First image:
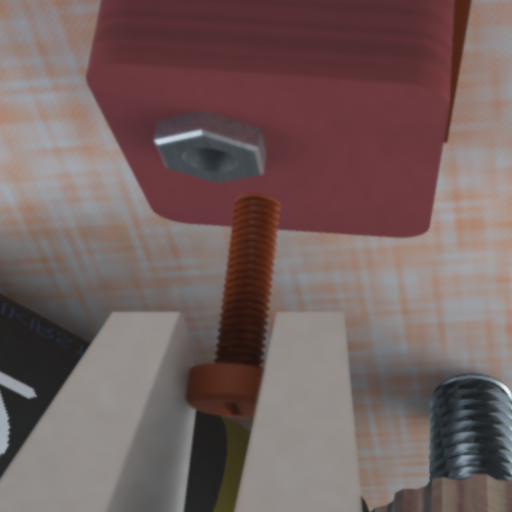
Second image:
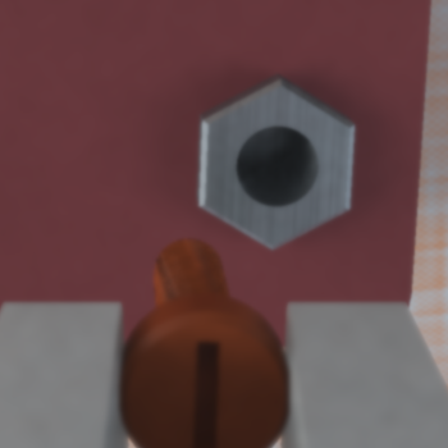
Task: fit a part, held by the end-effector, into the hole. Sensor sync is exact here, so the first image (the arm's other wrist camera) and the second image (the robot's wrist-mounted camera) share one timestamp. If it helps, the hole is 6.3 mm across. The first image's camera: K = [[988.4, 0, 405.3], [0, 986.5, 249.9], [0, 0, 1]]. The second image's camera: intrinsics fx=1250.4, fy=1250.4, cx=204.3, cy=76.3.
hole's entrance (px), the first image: (210, 160)
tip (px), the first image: (258, 201)
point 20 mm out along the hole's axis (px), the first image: (186, 326)
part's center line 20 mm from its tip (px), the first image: (236, 384)
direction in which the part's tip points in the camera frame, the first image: [0.06, -0.93, 0.36]
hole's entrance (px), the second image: (277, 166)
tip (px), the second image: (188, 270)
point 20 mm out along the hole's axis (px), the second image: (314, 240)
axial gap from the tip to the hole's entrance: 7 mm
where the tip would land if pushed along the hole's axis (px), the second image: (183, 241)
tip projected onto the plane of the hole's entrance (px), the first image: (265, 140)
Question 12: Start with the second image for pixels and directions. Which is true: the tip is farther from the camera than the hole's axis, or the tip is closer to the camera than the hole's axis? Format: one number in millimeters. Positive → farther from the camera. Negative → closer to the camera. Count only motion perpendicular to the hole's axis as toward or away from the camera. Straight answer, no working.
+3
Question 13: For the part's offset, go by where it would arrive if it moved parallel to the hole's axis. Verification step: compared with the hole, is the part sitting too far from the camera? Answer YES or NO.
YES
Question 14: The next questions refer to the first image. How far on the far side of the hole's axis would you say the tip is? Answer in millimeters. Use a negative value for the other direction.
-7
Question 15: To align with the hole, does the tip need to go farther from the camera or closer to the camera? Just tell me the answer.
farther
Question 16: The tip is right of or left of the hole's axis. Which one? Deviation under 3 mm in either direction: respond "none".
right
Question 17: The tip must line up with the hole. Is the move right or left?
left
